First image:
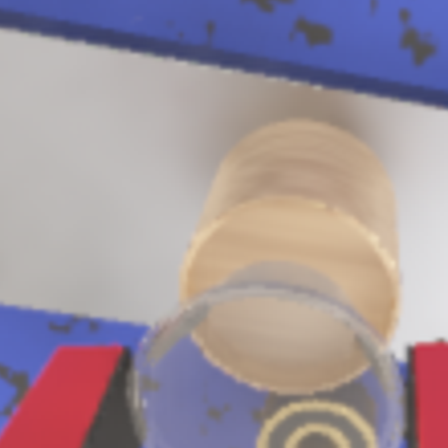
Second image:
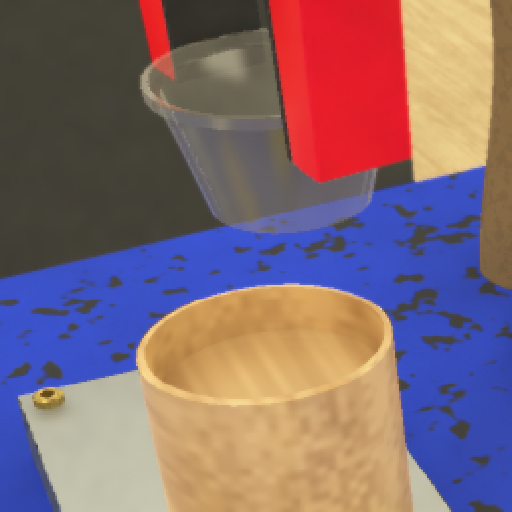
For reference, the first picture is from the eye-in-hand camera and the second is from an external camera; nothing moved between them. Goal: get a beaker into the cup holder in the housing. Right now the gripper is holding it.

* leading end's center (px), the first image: (281, 331)
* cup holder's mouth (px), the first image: (290, 303)
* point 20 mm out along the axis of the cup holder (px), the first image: (281, 359)
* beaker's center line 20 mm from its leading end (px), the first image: (269, 402)
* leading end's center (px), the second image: (292, 199)
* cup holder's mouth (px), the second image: (266, 339)
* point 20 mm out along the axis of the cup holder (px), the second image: (248, 232)
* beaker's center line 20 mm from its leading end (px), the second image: (274, 83)
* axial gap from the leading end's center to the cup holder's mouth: 24 mm
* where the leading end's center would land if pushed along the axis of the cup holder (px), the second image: (310, 328)
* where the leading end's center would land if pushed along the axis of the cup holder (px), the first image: (292, 265)
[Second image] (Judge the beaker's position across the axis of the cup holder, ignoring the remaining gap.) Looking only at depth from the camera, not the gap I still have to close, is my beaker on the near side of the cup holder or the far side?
It's on the far side.
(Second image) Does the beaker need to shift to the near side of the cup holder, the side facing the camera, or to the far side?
near
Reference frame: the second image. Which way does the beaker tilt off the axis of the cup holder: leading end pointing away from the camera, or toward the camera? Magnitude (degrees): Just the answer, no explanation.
0°
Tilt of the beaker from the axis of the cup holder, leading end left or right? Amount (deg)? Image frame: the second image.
0°
